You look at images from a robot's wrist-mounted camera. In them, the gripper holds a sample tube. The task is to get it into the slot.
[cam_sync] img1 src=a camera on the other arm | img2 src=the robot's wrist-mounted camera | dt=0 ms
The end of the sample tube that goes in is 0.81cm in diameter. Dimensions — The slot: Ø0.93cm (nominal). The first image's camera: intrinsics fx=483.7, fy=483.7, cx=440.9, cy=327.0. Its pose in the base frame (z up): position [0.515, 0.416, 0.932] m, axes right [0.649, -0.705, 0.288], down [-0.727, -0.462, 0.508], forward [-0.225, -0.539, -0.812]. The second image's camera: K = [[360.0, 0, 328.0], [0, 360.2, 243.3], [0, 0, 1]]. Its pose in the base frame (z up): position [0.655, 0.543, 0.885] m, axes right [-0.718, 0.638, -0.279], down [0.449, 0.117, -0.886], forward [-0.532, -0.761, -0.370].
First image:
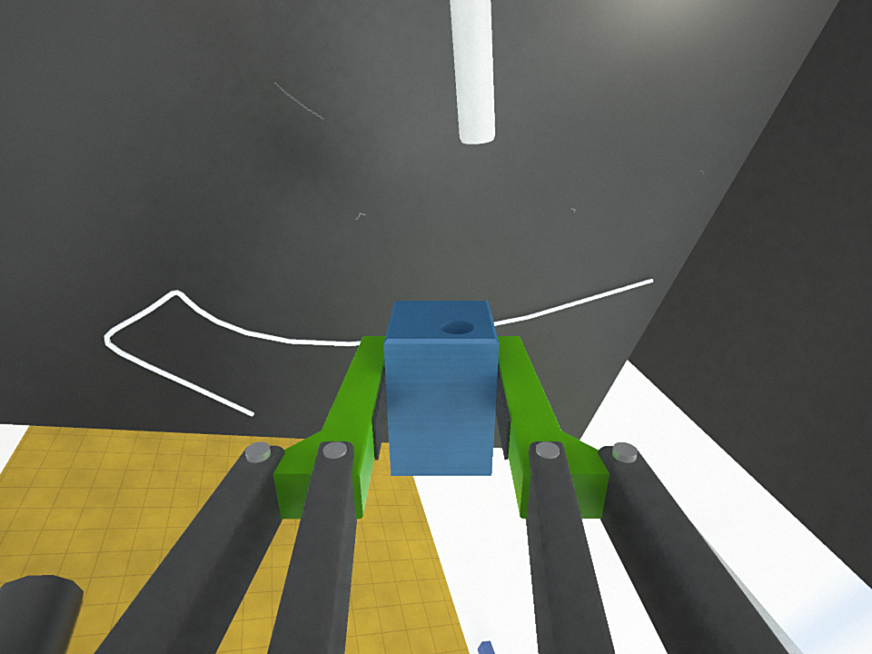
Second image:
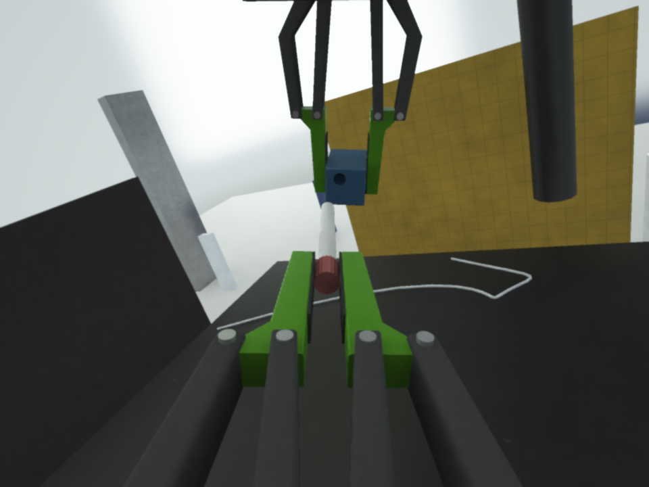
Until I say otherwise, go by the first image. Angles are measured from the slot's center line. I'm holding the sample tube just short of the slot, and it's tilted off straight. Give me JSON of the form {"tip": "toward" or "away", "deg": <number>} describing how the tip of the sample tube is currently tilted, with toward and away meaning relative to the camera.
{"tip": "away", "deg": 9}
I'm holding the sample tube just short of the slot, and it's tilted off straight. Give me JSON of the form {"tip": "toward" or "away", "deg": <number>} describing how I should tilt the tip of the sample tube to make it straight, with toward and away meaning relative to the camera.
{"tip": "toward", "deg": 9}
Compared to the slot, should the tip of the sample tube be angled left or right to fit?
Left.
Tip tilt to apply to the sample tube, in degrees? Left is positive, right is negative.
+5°
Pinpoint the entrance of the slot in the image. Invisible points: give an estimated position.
(456, 327)
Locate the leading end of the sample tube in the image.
(477, 140)
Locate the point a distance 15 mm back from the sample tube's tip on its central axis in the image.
(473, 66)
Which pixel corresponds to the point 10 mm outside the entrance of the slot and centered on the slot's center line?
(457, 292)
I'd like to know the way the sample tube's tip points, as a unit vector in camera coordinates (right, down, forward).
[0.09, 0.84, 0.53]
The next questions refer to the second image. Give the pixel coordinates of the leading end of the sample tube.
(327, 207)
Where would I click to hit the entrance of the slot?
(339, 179)
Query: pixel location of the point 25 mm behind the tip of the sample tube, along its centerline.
(327, 221)
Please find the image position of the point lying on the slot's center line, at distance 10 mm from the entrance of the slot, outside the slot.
(338, 184)
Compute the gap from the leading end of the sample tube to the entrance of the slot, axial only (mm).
47.1 mm
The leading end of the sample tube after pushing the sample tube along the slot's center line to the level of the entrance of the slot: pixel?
(334, 178)
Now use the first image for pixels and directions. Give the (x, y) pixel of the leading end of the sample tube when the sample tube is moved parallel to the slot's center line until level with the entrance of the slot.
(472, 327)
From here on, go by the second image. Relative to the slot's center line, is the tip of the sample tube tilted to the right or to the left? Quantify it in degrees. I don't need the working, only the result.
Left, 4°
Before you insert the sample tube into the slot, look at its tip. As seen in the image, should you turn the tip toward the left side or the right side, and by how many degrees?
The right side, 4 degrees
